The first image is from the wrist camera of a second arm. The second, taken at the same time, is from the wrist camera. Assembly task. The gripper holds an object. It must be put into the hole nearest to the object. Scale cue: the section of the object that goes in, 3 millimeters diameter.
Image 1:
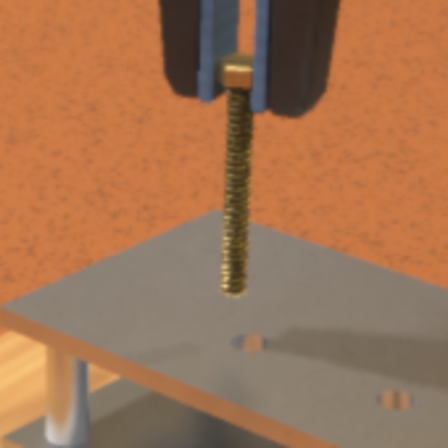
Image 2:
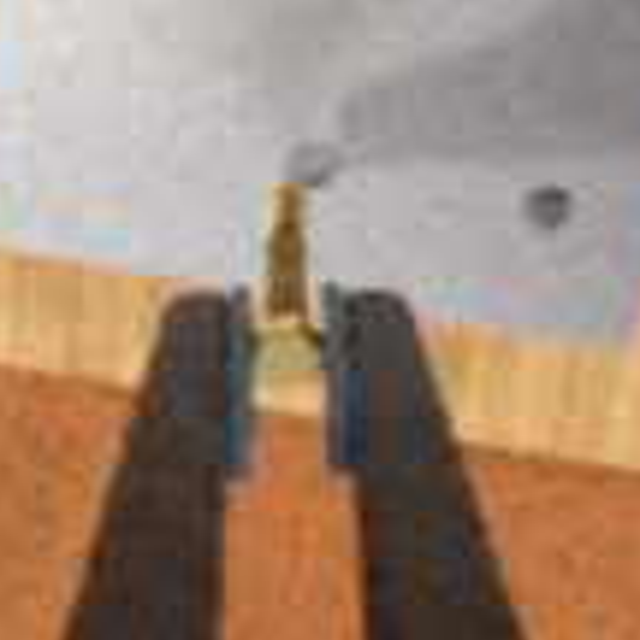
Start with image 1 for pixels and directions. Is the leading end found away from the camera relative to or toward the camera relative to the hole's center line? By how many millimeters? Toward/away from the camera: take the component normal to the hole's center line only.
away, 0.9 mm
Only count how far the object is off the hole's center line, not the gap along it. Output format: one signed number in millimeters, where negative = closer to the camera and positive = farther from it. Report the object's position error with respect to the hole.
0.9
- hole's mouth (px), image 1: (249, 343)
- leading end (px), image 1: (233, 291)
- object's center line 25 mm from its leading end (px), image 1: (241, 69)
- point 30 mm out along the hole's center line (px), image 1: (260, 79)
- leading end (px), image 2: (285, 197)
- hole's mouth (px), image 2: (311, 165)
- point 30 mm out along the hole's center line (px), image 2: (319, 349)
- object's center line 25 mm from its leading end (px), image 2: (288, 356)
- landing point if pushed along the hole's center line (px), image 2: (285, 167)
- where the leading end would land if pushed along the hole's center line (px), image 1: (231, 339)
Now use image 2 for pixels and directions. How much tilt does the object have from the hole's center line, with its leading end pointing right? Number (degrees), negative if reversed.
0
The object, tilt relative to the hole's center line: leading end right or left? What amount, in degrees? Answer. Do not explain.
0 degrees
